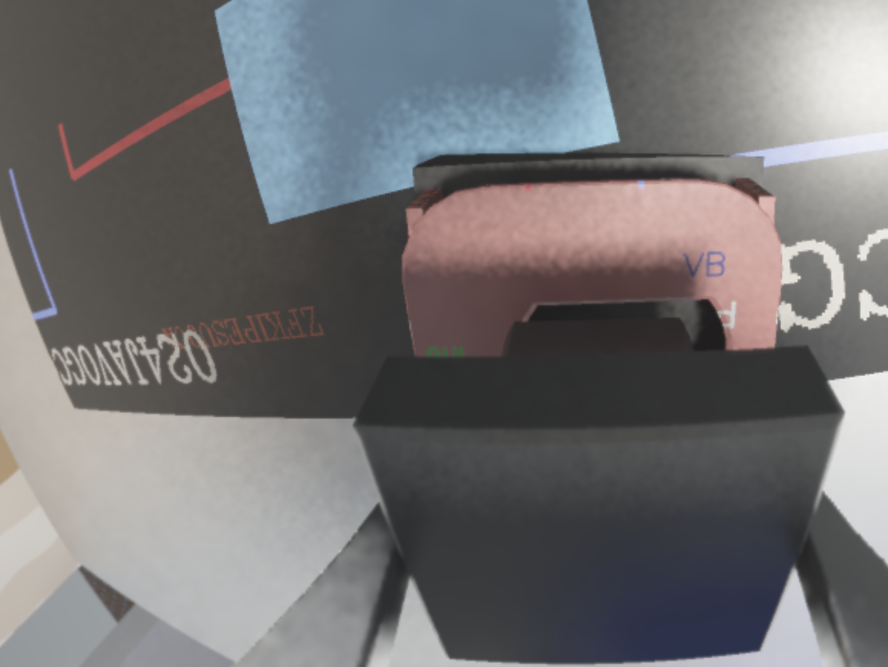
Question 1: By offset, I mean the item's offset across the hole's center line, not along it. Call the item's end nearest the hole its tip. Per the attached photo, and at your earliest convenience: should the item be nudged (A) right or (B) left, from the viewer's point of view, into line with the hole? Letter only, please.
A
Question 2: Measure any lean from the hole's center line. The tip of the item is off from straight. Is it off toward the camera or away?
toward
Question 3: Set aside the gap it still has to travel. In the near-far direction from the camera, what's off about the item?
It's too near the camera.
